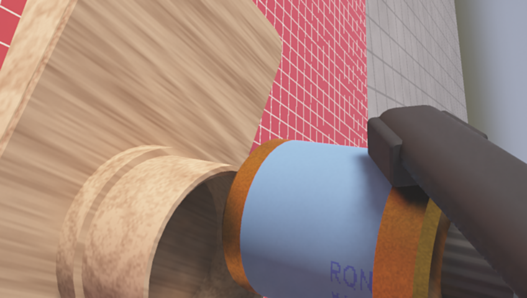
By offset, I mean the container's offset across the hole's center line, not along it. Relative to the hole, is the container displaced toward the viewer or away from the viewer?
Away from the viewer
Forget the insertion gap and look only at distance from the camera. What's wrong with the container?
Too far from the camera.
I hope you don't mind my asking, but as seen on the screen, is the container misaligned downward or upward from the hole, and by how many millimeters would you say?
Upward, 15 mm
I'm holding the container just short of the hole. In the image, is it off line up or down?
up
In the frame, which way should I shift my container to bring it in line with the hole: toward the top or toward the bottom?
bottom
